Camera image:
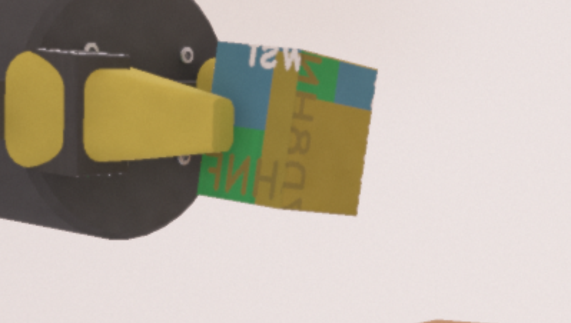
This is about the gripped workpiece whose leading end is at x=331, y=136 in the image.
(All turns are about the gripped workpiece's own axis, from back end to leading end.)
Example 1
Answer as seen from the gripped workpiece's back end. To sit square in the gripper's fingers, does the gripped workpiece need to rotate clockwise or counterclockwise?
clockwise

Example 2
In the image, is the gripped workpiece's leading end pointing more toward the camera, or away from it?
toward

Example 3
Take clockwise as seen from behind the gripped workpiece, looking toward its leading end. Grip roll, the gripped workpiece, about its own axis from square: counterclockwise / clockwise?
counterclockwise
